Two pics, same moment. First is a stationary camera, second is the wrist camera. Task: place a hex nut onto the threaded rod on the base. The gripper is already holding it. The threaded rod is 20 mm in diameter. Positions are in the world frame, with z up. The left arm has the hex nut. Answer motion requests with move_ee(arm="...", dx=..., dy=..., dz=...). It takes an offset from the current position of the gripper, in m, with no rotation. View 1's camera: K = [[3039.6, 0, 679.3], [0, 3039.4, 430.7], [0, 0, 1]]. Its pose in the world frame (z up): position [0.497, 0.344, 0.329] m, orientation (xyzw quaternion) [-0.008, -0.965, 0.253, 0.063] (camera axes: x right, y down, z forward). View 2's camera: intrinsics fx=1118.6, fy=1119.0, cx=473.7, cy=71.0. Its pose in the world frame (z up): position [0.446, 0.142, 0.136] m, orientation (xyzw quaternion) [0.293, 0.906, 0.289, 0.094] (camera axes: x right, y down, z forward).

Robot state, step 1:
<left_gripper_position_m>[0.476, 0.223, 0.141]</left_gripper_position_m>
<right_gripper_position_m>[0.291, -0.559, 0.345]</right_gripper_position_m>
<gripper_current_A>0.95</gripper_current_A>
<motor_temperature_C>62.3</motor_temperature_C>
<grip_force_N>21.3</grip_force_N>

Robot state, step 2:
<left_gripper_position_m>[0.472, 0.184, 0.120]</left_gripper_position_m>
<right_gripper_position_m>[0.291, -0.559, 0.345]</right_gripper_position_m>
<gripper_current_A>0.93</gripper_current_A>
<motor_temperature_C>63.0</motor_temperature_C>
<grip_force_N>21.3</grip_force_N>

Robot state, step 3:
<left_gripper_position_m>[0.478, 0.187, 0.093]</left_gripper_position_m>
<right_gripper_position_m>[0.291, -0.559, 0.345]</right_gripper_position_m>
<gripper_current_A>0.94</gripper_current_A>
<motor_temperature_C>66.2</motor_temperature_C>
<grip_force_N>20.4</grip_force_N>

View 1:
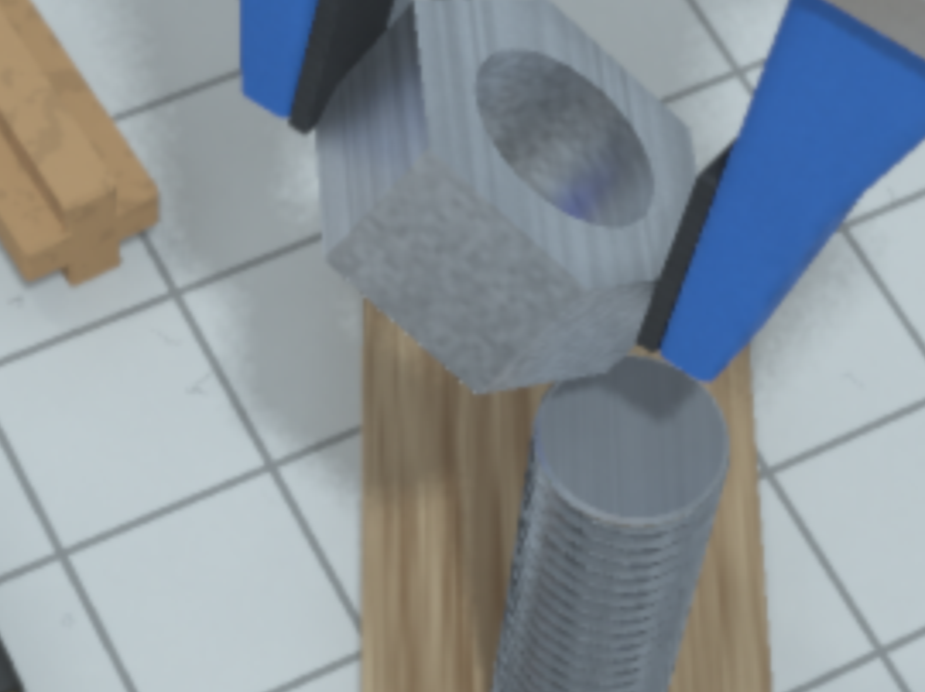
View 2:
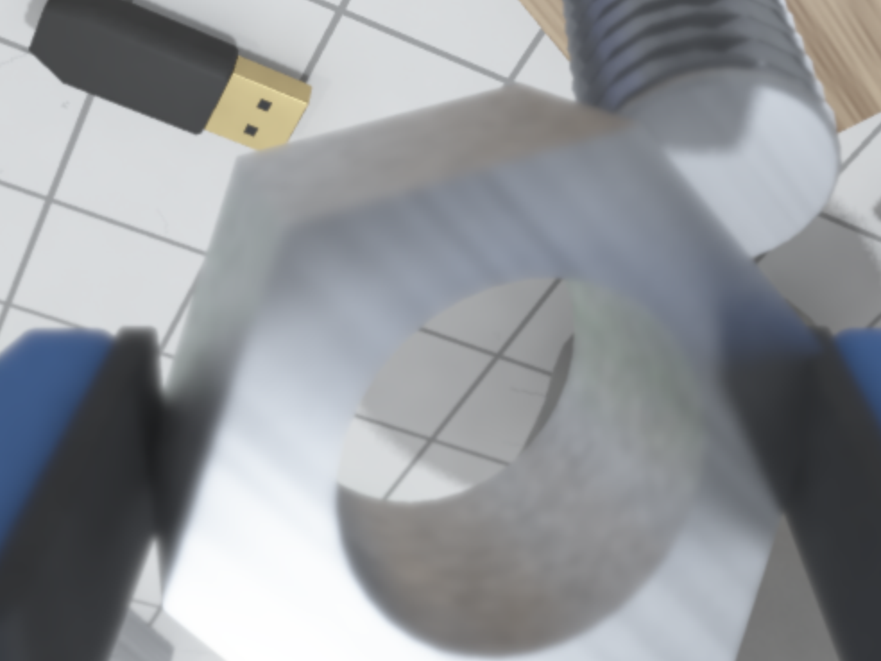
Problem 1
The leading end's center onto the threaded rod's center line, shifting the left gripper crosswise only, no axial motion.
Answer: move_ee(arm="left", dx=-0.018, dy=0.011, dz=0.000)

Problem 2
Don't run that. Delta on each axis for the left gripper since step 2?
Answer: [0.006, 0.003, -0.027]

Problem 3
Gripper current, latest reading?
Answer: 0.94 A

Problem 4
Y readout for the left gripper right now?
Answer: 0.187 m
